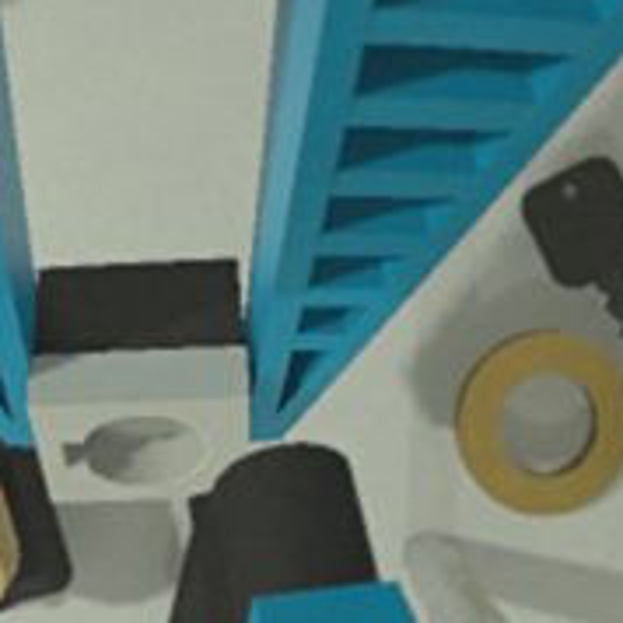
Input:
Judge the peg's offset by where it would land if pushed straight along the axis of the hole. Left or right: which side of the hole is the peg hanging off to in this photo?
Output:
right
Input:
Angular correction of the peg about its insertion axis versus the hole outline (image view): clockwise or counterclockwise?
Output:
clockwise
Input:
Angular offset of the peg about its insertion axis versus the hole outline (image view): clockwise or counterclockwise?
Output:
counterclockwise
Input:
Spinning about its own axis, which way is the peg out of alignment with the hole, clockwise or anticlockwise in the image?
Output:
It's out anticlockwise.
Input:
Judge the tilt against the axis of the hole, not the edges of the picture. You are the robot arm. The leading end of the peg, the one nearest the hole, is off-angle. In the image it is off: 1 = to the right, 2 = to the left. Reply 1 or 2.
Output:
2
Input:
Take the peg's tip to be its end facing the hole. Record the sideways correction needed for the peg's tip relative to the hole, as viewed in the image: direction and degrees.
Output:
Right, 7°
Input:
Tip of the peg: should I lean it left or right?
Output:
Right.
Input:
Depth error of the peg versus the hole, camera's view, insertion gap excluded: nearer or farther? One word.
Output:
nearer
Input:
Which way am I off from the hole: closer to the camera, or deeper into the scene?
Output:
Closer to the camera.
